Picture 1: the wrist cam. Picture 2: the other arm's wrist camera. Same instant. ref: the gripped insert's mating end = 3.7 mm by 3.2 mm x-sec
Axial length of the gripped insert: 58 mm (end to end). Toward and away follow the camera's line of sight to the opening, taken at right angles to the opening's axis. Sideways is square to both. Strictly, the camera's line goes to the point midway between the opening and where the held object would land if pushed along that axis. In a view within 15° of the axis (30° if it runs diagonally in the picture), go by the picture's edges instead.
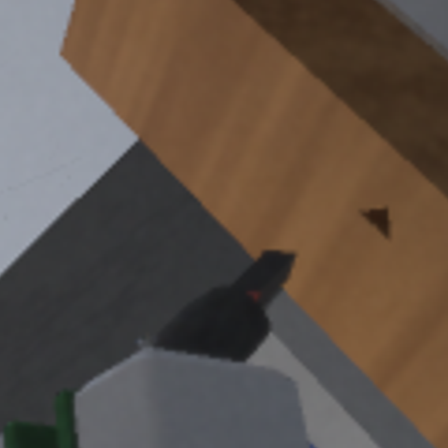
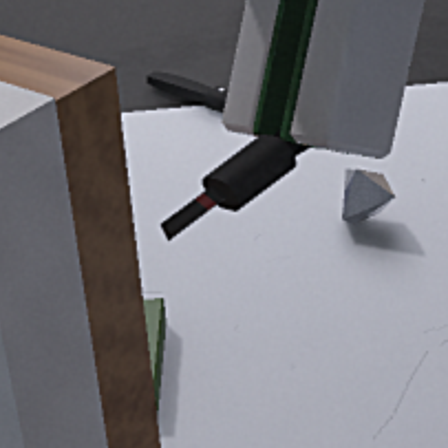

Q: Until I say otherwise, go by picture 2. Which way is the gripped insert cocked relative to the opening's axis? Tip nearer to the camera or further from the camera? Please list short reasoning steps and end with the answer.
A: Tip at (166, 234)
20 mm back along its center line: (251, 171)
If it were straight, that would be at (237, 184)
The difference has a component of 23.2 px nearer to the camera
At about 3.78 px/mm, that's 23.2 / 3.78 = 6.1 mm
Its back end leans asin(6.1 / 20) = 18° that way, so its tip points further from the camera
=> further
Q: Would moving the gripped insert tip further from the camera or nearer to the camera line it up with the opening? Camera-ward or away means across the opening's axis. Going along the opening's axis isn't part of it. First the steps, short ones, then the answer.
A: Picture 2: tip at (166, 234), opening at (96, 263)
Picture 1: tip at (284, 259), opening at (378, 220)
Let g be the gap along the axis, d the offset away from picture 2's camera, and s the offset downward in picture 2
s ≈ 2.8 mm
In picture 2 it looks 12.9 mm out along the axis: 0.82 g - 0.58 d = 12.9
In picture 1 it looks 9.7 mm out along the axis: 0.79 g + 0.54 d - 0.28 s = 9.7
Solving: g = 14.5 mm, d = -1.8 mm
=> further
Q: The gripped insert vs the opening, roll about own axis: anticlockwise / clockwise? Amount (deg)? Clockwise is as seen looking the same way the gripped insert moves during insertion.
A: Hard to tell from this view: probably between 30 degrees clockwise and 3 degrees anticlockwise. A closer look or another angle would help.
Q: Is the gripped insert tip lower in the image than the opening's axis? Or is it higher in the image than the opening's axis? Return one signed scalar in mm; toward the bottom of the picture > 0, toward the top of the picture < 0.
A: 2.8
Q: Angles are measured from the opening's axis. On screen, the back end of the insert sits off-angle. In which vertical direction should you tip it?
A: Down
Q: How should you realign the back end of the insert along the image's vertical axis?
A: Tilt it down
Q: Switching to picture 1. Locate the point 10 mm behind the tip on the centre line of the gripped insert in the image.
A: (237, 309)
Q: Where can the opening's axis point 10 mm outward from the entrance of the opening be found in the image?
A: (311, 262)
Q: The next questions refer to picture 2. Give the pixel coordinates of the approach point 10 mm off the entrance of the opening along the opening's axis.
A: (135, 236)
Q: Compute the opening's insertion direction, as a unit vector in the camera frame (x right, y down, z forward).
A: [-0.64, 0.49, -0.59]
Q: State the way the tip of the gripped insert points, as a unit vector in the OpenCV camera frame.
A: [-0.75, 0.58, -0.31]
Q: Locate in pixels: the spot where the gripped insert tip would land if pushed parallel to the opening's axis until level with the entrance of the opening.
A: (111, 273)
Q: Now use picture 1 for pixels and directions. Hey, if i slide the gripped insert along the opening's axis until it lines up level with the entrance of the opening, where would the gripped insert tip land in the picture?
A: (383, 197)
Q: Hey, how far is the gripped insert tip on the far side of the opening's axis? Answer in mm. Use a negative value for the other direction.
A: -2.9
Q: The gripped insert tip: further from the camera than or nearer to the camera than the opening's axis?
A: nearer
